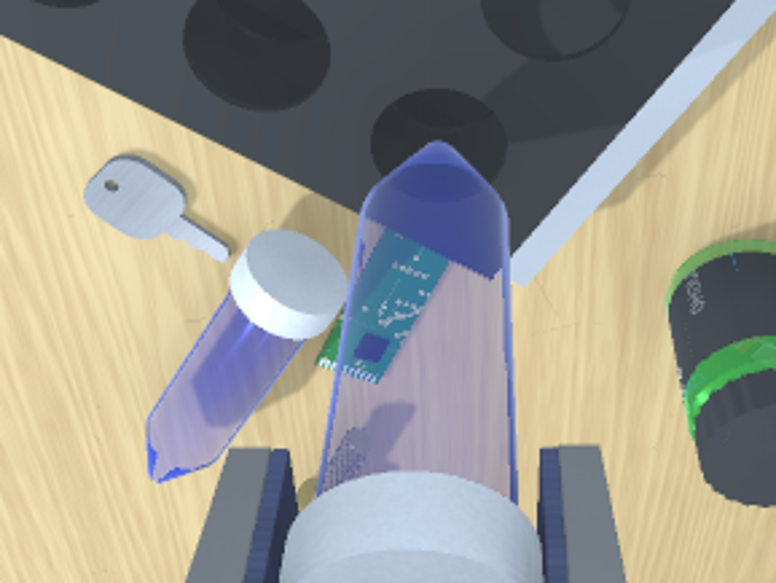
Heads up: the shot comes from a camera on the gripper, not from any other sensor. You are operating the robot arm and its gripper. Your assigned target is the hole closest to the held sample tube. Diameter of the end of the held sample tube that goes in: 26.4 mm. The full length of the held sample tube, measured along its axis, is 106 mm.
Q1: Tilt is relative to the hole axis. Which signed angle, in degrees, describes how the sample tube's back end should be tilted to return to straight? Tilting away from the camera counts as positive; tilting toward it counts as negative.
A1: +2.9°
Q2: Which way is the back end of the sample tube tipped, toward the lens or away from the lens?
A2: Toward the lens
